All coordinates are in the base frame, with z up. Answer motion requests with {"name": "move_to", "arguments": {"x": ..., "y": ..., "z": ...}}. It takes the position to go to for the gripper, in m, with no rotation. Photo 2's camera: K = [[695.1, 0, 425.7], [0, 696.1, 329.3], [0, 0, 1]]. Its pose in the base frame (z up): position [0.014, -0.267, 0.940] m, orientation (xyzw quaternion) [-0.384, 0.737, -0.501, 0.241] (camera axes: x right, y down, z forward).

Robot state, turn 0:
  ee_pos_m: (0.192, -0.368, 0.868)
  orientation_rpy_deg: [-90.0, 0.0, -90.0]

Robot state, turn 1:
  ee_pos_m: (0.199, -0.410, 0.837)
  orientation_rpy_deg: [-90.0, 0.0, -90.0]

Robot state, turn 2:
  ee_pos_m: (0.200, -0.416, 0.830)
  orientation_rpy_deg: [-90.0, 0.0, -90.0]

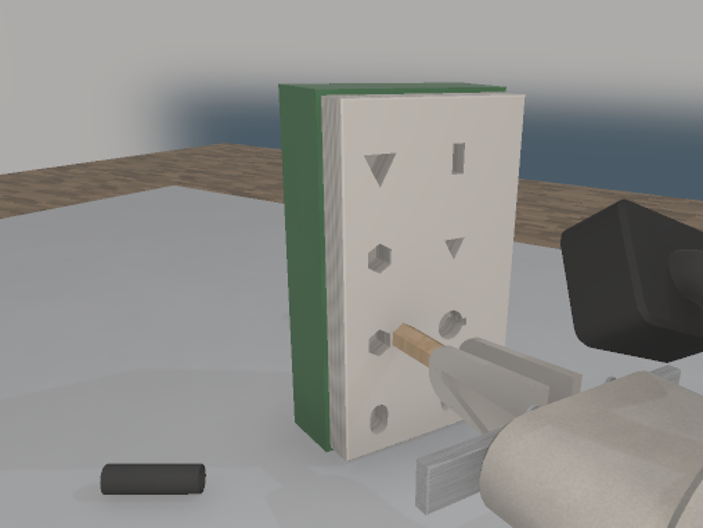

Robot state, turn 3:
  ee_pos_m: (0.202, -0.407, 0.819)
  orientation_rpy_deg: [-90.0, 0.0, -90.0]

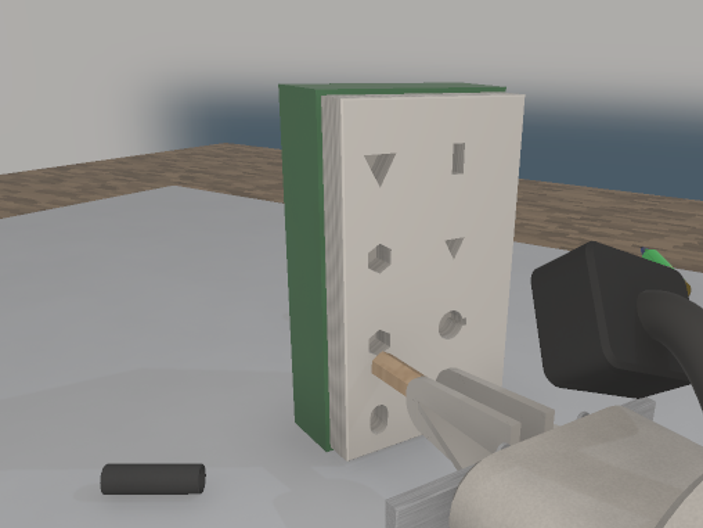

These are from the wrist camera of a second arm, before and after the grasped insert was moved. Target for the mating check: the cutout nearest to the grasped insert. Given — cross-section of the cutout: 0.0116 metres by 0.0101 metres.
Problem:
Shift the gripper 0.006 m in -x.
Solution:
{"name": "move_to", "arguments": {"x": 0.196, "y": -0.407, "z": 0.819}}
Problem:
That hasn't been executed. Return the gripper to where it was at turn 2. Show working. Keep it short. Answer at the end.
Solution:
Now at (0.202, -0.407, 0.819)
Move by (-0.002, -0.009, 0.011)
x: 0.202 - 0.002 = 0.200
y: -0.407 - 0.009 = -0.416
z: 0.819 + 0.011 = 0.830
Final answer: {"name": "move_to", "arguments": {"x": 0.200, "y": -0.416, "z": 0.830}}
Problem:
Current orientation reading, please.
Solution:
[-90.0, 0.0, -90.0]
